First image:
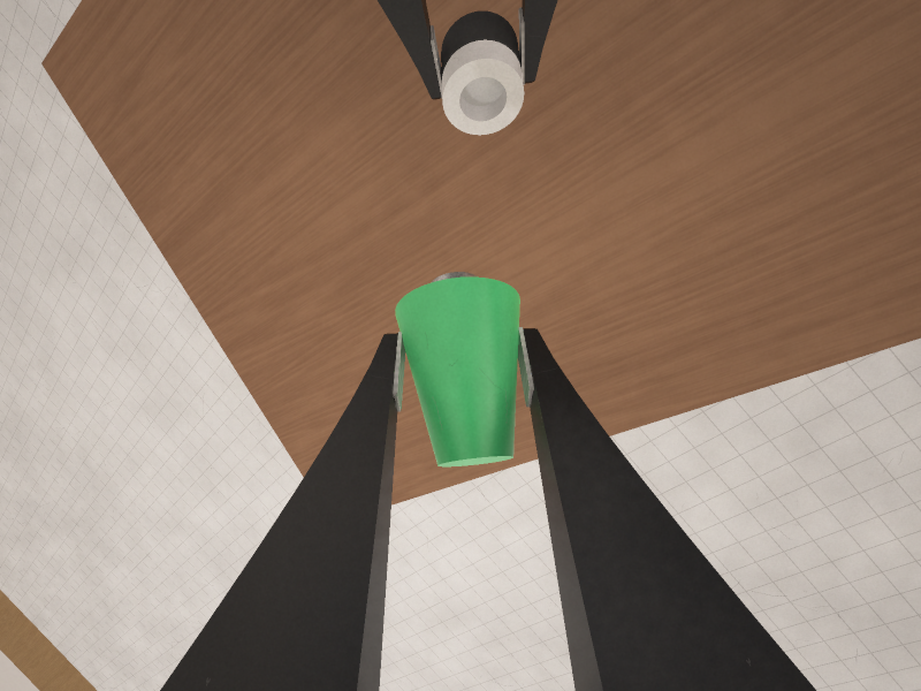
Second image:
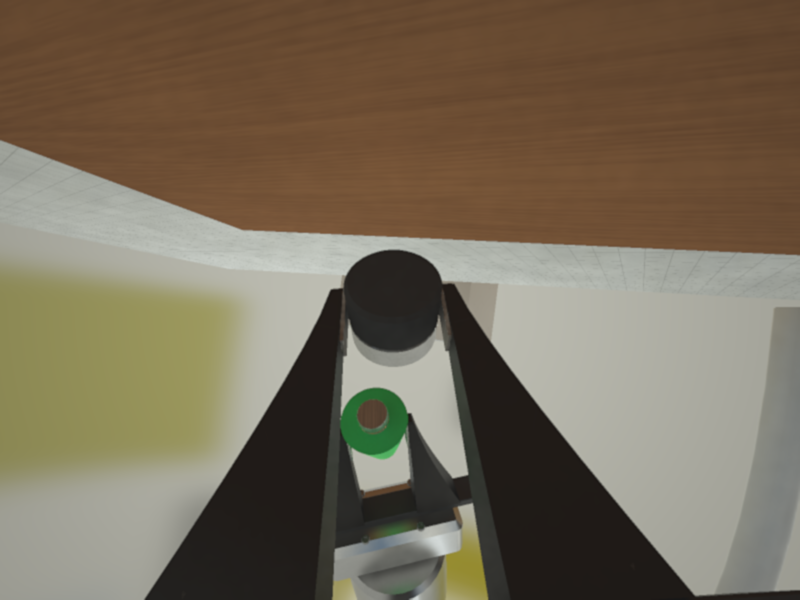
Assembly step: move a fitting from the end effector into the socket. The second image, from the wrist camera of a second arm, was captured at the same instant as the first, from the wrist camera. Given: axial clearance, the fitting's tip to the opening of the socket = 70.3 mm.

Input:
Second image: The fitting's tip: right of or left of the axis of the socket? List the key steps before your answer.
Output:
Leading end at [372, 413], socket at [394, 329]
Gap along the axis ≈ 70.3 mm
Pushed straight in, it lands at [357, 332]
Its miss has a component of 36.4 px left
Scale that way ≈ 3.04 px/mm
Offset = 36.4 / 3.04 = 12.0 mm
Answer: Left
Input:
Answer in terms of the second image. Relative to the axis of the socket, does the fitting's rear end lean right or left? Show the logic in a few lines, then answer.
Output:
Leading end at [372, 413]
30 mm back along its center line: [379, 433]
If it were straight, that would be at [375, 434]
The difference has a component of 3.7 px right
At about 1.81 px/mm, that's 3.7 / 1.81 = 2.0 mm
Its rear end leans asin(2.0 / 30) = 4° that way, so its leading end points left
Answer: Right
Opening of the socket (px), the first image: [483, 100]
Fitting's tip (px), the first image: [455, 285]
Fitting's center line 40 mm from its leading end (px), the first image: [471, 427]
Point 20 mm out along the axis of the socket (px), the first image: [486, 145]
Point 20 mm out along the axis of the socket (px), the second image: [395, 359]
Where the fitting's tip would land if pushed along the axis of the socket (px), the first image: [448, 104]
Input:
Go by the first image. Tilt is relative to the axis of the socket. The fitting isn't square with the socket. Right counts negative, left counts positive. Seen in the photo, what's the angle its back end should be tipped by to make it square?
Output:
4°
